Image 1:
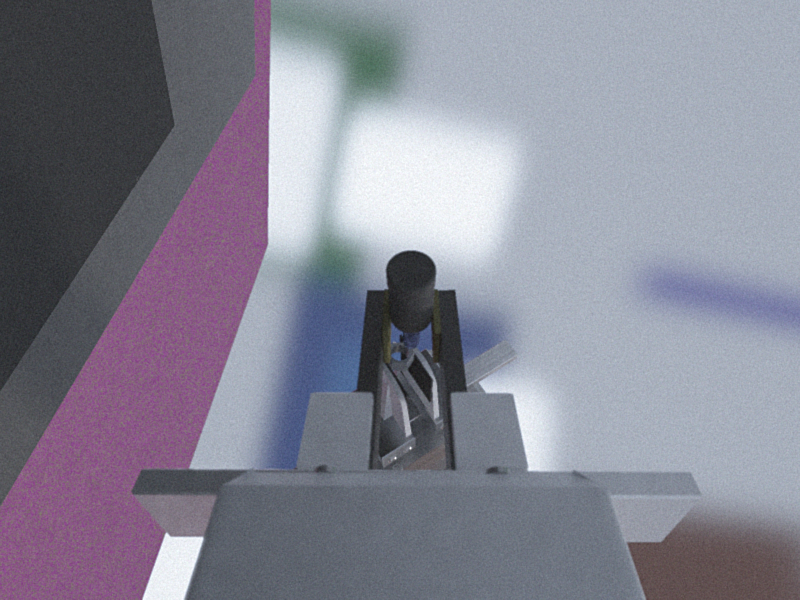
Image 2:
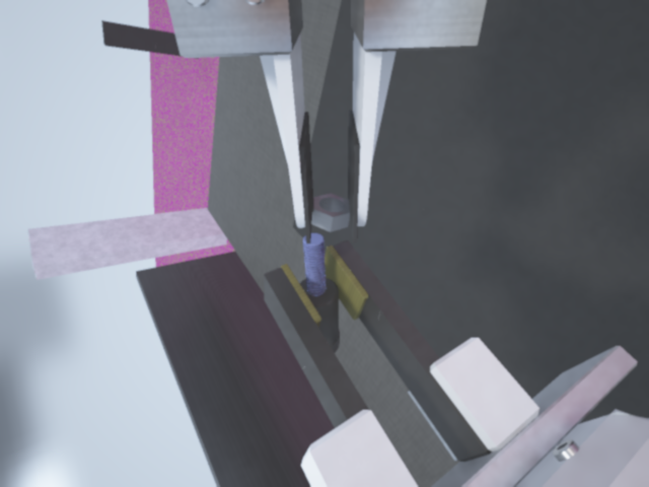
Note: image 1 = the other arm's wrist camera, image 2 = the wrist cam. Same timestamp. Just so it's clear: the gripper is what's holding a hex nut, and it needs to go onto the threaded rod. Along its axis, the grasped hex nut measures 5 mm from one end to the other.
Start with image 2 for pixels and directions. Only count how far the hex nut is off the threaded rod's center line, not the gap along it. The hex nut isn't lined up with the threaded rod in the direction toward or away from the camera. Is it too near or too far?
Too far
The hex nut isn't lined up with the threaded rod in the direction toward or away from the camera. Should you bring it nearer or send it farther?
Nearer
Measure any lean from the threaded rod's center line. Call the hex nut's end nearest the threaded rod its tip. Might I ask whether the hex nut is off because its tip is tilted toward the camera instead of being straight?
No
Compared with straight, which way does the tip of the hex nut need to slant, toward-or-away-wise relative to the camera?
Toward the camera
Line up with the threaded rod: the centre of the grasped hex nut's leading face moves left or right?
Left
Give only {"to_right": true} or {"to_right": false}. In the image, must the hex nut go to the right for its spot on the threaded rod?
{"to_right": false}
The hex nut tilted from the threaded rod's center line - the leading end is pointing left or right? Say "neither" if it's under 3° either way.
Left
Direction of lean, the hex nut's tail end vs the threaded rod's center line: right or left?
Right
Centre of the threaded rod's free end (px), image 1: [411, 342]
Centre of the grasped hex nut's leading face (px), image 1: [399, 352]
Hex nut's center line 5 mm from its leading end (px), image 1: [398, 359]
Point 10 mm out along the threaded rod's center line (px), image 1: [411, 353]
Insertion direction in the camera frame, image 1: [-0.02, -0.52, -0.85]
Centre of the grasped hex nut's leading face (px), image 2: [329, 220]
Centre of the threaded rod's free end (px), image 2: [313, 238]
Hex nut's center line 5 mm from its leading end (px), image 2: [331, 205]
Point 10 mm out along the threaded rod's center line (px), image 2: [311, 208]
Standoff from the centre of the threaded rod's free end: 5.5 mm
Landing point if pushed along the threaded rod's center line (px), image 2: [329, 236]
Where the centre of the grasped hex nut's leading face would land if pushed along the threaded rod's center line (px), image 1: [399, 346]
